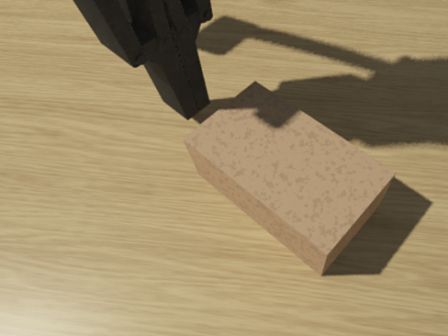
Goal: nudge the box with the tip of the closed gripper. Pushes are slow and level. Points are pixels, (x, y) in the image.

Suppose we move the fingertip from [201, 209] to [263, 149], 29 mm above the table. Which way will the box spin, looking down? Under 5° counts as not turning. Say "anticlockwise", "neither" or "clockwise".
clockwise
